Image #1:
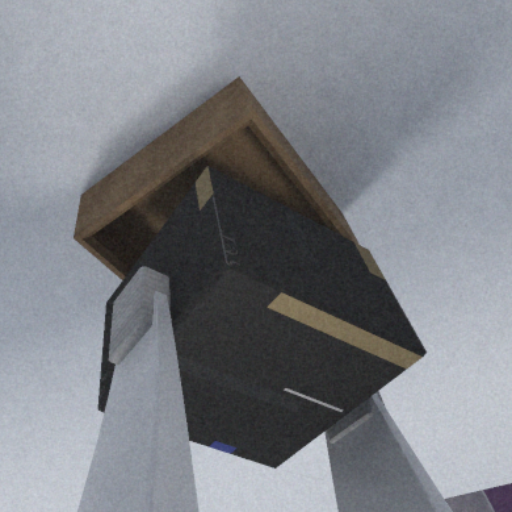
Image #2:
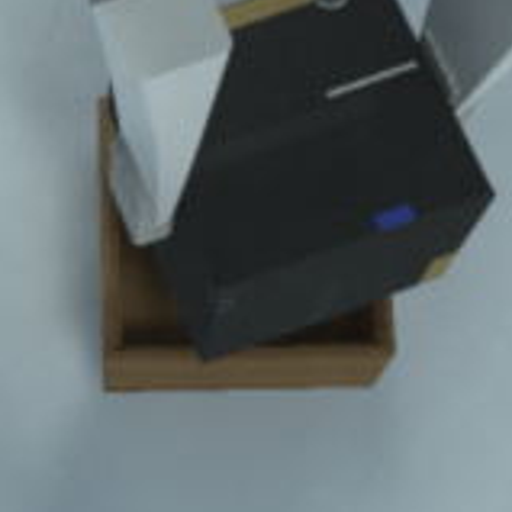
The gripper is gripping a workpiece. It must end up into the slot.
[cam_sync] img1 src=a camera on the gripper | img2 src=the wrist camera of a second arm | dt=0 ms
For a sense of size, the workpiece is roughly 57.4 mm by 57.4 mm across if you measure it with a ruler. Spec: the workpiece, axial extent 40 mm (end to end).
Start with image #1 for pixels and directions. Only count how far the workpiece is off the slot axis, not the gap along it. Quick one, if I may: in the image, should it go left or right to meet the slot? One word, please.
left
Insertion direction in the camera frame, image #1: [-0.02, -0.57, 0.82]
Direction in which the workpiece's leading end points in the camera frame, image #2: [0.01, 0.23, 0.97]
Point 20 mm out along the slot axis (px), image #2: [254, 179]
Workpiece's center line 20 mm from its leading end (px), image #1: [243, 324]
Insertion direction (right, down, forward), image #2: [0.01, 0.23, 0.97]
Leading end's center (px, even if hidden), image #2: [271, 211]
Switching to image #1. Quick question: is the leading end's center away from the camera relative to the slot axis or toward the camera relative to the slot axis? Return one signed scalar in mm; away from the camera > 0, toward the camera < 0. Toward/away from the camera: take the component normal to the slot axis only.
+5
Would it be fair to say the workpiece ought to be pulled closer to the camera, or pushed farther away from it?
pulled
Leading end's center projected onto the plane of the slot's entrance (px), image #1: [229, 259]
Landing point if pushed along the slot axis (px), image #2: [266, 225]
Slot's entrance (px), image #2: [243, 221]
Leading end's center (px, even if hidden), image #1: [232, 274]
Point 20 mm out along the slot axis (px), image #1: [232, 293]
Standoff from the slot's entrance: 7 mm
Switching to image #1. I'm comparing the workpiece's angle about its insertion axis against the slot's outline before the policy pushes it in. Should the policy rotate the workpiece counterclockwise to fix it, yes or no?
No.
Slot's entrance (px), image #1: [222, 248]
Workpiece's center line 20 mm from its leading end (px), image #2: [284, 167]
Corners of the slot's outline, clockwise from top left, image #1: [91, 239], [249, 128], [350, 256], [203, 337]
